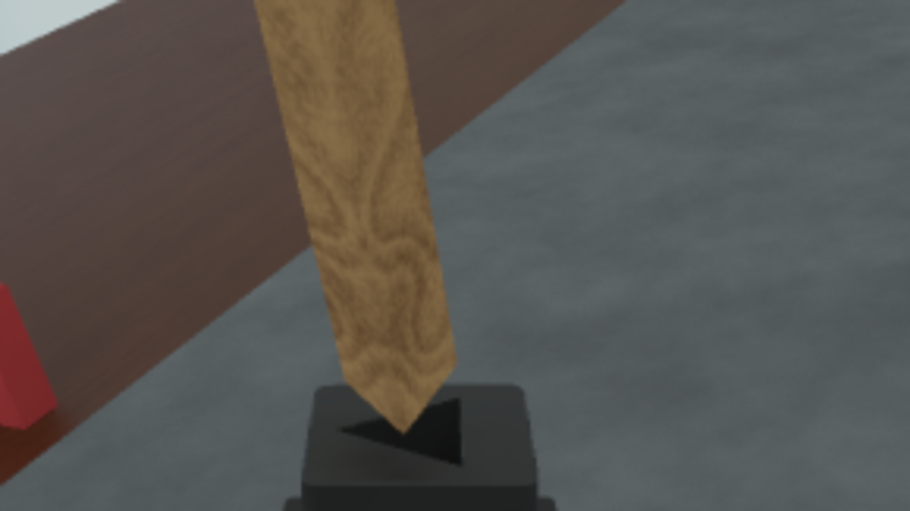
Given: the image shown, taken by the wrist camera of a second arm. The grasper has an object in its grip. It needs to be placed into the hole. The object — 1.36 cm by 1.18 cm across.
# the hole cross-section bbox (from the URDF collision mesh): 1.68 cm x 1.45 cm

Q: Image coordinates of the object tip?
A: (401, 392)
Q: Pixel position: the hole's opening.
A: (419, 429)
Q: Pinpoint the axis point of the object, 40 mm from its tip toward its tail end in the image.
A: (335, 72)
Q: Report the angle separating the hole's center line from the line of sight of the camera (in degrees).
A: 61°
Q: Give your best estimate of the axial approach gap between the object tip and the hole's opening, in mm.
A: 5.2 mm
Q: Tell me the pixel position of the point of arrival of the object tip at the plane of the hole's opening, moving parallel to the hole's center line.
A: (402, 430)
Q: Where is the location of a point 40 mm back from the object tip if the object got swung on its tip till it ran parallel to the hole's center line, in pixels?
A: (398, 47)
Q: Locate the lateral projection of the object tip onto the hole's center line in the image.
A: (419, 390)
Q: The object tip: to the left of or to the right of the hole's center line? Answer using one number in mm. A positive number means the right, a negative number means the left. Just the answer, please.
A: -2.0
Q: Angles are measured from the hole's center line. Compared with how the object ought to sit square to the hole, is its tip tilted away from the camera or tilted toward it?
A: Away from the camera
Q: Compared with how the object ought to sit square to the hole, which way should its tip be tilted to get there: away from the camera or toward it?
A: Toward it
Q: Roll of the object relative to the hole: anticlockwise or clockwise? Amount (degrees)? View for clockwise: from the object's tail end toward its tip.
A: Clockwise, 29°
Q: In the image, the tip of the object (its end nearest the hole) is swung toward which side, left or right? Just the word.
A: right
